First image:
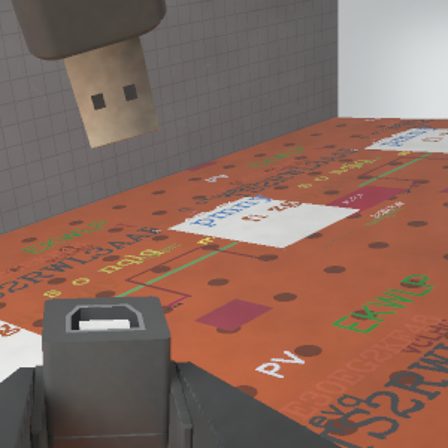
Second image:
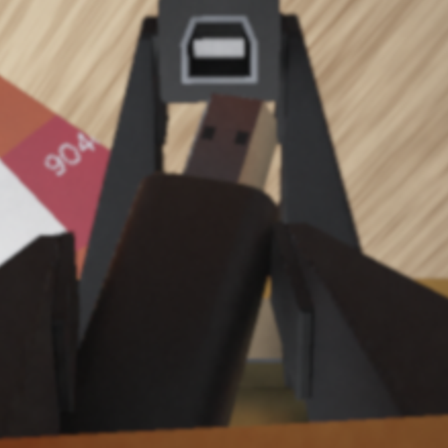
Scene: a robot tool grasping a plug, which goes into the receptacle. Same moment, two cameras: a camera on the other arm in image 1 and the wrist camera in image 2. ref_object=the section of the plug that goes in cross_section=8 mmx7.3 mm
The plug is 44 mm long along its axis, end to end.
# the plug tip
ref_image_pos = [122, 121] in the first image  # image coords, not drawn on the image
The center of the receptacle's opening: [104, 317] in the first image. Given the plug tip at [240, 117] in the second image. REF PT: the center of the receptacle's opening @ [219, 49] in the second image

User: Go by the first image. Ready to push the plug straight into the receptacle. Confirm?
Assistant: Not yet. Swing the plug's back end 13° right and 28° away from the camera, pivoting on its tip. Shift the plug 2 mm left and 1 mm towards the camera. Then slide it straight in.
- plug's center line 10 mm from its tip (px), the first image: [100, 42]
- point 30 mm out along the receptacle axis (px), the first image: [99, 67]
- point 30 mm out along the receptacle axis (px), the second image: [216, 146]
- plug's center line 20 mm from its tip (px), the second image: [191, 270]
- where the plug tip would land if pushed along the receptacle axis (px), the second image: [238, 44]
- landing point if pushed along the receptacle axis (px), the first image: [123, 314]
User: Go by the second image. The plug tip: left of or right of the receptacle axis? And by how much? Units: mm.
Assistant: 3 mm right
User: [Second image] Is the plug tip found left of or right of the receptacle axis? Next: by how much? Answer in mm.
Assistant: 3 mm right
